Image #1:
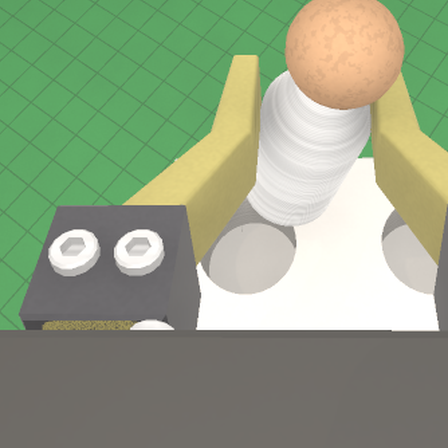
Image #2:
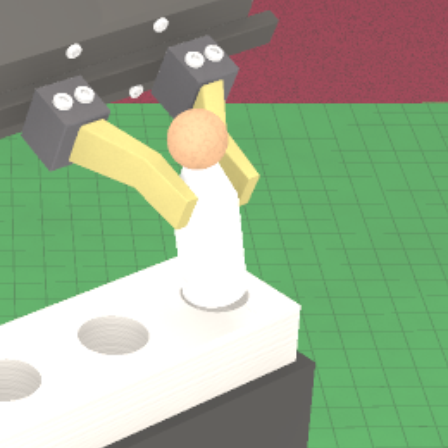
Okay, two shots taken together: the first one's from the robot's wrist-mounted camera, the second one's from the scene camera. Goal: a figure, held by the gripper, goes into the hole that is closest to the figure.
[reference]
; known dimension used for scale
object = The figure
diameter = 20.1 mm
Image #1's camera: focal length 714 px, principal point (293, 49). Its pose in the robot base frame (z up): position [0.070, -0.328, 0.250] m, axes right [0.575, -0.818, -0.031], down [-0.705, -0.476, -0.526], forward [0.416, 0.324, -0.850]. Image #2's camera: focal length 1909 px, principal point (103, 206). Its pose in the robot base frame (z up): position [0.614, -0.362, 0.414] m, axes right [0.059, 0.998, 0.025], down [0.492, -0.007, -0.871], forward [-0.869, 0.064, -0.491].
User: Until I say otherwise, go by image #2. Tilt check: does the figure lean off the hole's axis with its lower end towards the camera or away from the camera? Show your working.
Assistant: If it were straight, the figure would be seen about 58° from end-on
It's seen about 52° from end-on
Its upper end leans 58 - 52 = 6° towards the camera, so its lower end points away from the camera
Answer: away
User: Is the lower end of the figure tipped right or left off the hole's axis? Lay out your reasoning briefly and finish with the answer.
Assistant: Lower end at (214, 288)
50 mm back along its center line: (199, 156)
If it were straight, that would be at (223, 145)
The difference has a component of 23.6 px left
At about 3.38 px/mm, that's 23.6 / 3.38 = 7.0 mm
Its upper end leans asin(7.0 / 50) = 8° that way, so its lower end points right
Answer: right
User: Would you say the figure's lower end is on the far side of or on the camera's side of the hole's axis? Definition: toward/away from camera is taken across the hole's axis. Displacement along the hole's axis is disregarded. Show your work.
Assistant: Image #2: lower end at (214, 288), hole at (214, 293)
Image #1: lower end at (288, 181), hole at (247, 243)
Let g be the gap along the axis, d the offset away from image #2's camera, and s the offset to the right in image #2
s ≈ 0.0 mm
In image #2 it looks 1.7 mm out along the axis: 0.85 g + 0.53 d = 1.7
In image #1 it looks 12.4 mm across the axis (right is positive): -0.88 d - 0.48 s = 12.4
Solving: g = 10.8 mm, d = -14.1 mm
Answer: camera's side
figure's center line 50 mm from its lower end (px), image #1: (336, 69)
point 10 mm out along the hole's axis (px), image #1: (243, 229)
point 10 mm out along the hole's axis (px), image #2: (216, 266)
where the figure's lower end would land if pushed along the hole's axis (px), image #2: (212, 317)
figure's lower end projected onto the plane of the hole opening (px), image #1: (290, 199)
